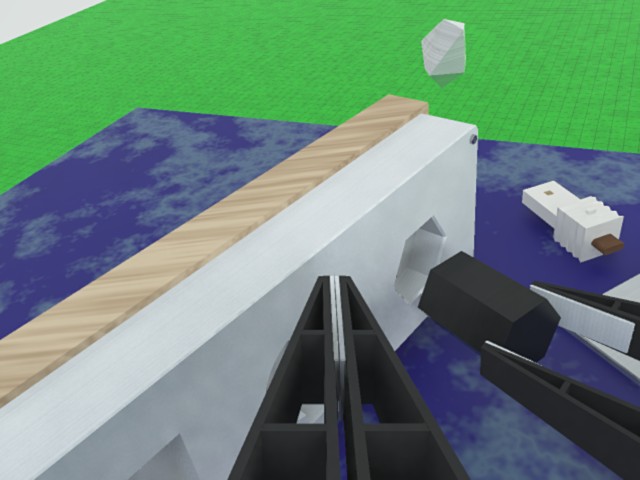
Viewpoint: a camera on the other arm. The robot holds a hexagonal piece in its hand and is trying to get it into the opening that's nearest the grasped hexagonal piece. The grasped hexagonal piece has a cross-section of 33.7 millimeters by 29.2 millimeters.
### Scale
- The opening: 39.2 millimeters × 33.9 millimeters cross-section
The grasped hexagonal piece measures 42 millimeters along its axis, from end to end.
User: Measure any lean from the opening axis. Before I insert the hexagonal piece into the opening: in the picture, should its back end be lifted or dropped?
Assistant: Lifted
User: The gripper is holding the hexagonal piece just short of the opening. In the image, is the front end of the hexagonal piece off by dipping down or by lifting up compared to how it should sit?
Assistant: up
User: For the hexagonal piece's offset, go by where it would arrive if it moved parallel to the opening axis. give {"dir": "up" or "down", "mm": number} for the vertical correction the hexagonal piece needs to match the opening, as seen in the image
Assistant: {"dir": "up", "mm": 6}
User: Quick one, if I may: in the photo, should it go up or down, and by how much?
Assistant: Up, 6 mm
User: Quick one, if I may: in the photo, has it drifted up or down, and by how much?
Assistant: Down, 6 mm
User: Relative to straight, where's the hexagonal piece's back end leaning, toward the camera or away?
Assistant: It's leaning toward the camera.
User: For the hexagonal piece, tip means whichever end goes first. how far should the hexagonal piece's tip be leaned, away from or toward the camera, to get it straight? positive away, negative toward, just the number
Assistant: -13°
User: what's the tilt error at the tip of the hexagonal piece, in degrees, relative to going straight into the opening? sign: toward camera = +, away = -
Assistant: -13°
